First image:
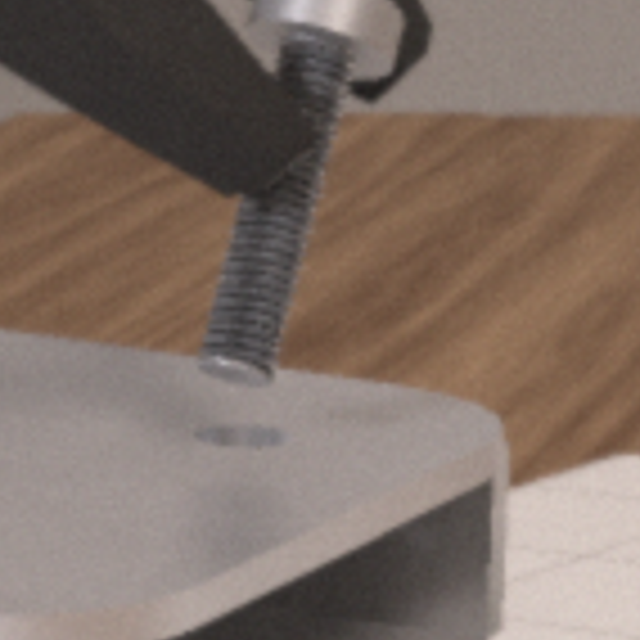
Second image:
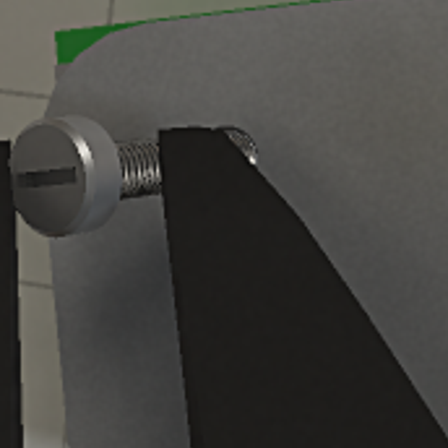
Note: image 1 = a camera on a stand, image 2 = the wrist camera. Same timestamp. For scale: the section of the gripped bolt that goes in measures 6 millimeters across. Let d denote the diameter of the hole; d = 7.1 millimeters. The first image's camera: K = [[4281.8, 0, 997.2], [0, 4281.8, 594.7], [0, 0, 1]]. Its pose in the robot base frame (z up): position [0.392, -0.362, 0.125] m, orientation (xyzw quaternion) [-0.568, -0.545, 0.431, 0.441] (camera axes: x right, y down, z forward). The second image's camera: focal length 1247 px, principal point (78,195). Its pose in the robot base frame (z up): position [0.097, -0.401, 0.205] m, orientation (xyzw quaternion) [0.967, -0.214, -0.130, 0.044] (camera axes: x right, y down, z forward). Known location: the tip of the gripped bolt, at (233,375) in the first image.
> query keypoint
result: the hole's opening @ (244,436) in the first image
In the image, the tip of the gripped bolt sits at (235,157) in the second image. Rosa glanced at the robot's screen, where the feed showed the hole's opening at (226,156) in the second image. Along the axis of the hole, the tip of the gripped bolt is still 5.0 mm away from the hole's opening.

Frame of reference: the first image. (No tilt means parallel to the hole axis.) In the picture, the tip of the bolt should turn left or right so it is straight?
right
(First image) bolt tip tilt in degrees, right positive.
-13
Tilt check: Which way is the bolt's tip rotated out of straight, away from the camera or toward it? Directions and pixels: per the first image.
The tip is rotated 26° toward the camera.
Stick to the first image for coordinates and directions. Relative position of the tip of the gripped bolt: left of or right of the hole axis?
left
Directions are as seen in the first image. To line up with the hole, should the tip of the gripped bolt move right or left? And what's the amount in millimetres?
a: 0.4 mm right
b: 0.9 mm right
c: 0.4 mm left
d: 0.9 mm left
b
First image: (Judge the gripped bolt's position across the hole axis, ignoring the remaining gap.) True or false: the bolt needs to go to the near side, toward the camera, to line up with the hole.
False
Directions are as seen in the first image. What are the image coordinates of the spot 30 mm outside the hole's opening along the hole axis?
(253,39)
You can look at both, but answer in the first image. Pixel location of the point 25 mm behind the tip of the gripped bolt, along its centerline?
(314,64)
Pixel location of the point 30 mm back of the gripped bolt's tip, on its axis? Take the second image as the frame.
(50,177)
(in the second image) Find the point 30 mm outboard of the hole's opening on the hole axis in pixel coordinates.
(185,165)
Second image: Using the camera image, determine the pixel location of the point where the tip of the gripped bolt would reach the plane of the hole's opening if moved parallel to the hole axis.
(240,156)
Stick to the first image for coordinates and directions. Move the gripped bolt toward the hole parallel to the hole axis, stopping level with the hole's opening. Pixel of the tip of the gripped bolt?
(231,440)
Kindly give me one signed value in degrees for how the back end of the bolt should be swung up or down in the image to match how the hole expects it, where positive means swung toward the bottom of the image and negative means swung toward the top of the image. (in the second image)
-2°
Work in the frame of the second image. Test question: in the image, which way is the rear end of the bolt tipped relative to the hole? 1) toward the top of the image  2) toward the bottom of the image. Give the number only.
2
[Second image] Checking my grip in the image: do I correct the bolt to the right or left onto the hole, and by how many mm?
Left, 1.7 mm
